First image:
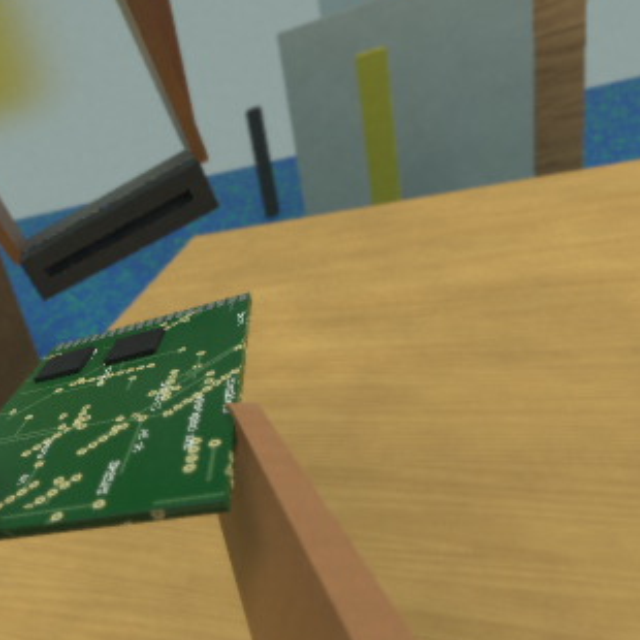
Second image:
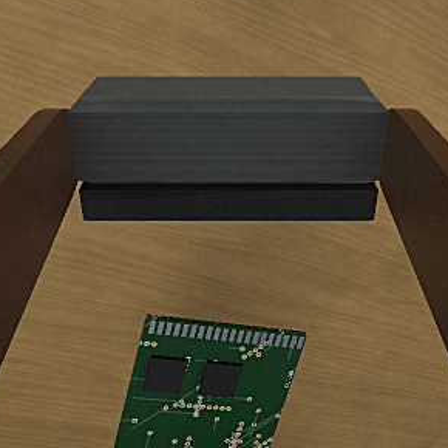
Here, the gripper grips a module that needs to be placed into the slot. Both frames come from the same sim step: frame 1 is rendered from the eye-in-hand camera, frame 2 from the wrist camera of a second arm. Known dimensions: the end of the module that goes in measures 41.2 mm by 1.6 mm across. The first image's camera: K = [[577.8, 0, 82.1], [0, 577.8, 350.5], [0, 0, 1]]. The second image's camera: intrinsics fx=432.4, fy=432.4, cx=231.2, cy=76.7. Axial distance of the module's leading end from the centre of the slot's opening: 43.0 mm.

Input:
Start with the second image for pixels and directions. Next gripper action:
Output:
Tilt the module's back end 14° to the right and 10° away from the viewer, pivoting on its leading end. Roll it 7° anticlockwise, as seen from its back end. Shift the module 7.3 mm toward the viewer. Then push it straight in.
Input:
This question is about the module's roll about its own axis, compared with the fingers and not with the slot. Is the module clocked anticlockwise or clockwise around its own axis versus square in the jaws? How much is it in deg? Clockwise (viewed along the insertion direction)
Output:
Anticlockwise, 22°
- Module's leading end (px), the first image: (146, 323)
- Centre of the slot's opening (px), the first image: (117, 235)
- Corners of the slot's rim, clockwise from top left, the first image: (44, 269), (189, 189), (194, 199), (49, 278)
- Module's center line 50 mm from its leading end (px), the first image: (68, 470)
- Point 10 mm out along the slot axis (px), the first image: (119, 246)
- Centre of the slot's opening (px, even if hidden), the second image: (228, 199)
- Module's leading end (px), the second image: (228, 325)
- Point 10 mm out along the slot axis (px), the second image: (229, 240)
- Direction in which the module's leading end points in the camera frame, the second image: [0.25, -0.95, -0.19]
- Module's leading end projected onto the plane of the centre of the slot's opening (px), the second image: (228, 177)
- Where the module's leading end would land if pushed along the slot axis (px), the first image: (129, 259)
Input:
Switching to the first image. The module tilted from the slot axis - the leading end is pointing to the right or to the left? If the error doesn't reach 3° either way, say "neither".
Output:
Right
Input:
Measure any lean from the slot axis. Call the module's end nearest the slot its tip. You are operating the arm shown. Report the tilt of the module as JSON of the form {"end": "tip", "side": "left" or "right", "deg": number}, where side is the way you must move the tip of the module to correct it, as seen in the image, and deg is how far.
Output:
{"end": "tip", "side": "left", "deg": 16}
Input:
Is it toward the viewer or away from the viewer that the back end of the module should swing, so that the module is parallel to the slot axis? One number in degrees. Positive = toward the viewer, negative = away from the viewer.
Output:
-6
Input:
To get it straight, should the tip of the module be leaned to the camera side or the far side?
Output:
Lean it 6° to the camera side.
